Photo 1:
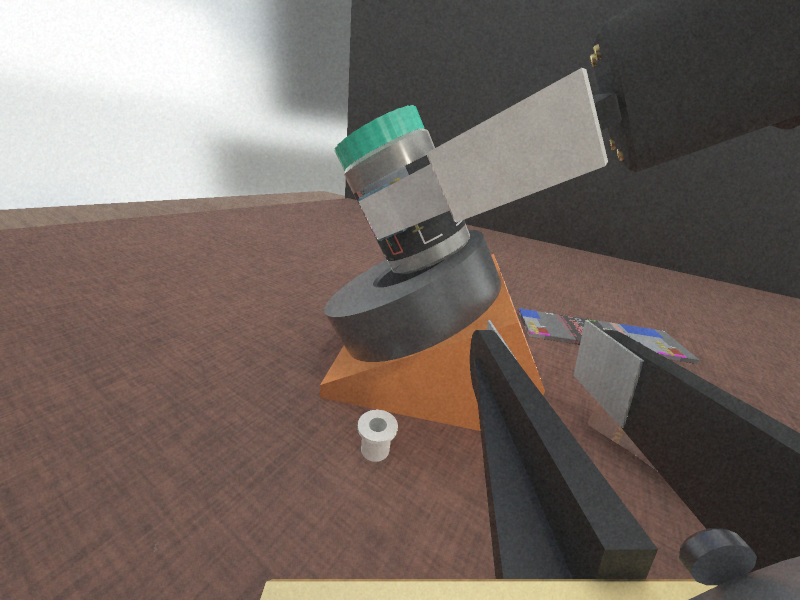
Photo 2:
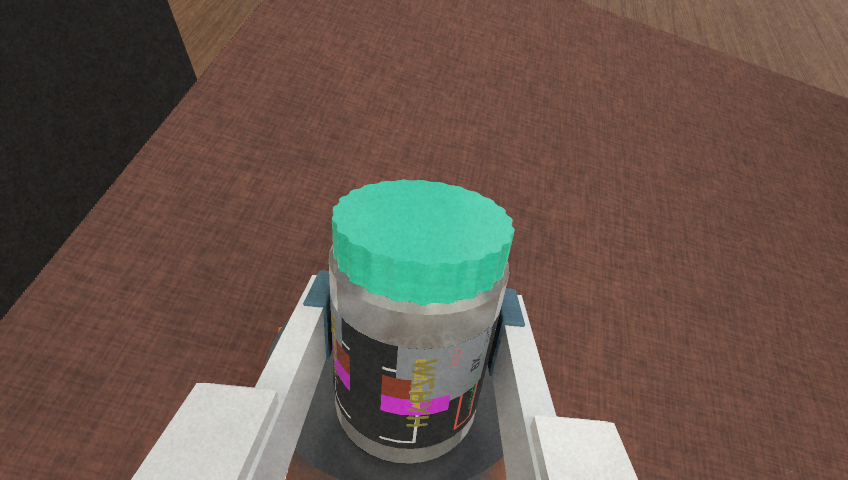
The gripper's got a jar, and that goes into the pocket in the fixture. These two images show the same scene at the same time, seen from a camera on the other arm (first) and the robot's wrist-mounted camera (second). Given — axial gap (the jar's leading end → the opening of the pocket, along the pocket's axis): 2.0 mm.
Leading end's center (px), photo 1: (431, 254)
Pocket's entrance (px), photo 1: (413, 264)
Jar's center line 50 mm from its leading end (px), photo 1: (397, 180)
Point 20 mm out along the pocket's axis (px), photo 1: (400, 237)
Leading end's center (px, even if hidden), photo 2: (406, 395)
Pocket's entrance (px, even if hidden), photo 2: (405, 369)
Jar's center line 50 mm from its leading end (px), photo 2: (415, 296)
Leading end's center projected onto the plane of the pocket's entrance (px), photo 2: (406, 398)
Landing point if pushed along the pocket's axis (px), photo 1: (432, 257)
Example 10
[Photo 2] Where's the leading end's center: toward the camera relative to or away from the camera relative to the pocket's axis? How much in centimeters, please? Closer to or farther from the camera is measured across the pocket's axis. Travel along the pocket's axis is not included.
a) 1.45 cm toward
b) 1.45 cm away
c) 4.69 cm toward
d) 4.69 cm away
a
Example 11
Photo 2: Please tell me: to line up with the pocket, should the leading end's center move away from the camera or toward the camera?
Away
